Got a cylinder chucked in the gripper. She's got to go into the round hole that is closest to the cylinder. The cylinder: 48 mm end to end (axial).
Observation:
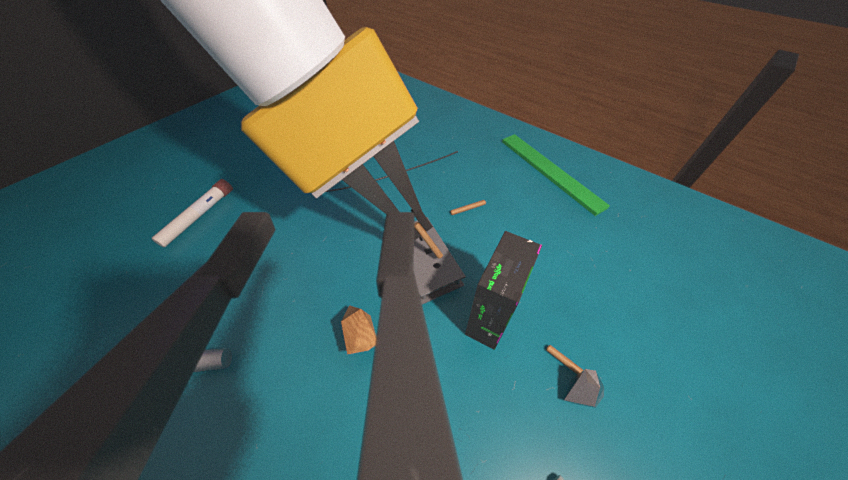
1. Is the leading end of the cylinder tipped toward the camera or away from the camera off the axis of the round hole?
toward
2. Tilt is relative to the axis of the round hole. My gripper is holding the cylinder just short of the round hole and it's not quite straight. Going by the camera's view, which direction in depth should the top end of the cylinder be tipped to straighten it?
Toward the camera
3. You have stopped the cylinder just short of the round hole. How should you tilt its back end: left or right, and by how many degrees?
Right, 31°
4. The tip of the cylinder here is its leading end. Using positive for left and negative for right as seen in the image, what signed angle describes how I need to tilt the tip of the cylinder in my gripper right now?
31°
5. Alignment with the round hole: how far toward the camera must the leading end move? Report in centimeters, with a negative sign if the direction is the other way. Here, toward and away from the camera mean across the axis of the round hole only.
0.45
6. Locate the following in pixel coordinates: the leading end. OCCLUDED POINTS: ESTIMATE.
(440, 256)
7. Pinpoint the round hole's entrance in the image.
(436, 265)
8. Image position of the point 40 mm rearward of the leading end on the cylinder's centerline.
(420, 229)
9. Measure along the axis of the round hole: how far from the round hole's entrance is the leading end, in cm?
0.91 cm
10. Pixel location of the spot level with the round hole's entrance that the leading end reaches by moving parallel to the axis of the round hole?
(440, 261)
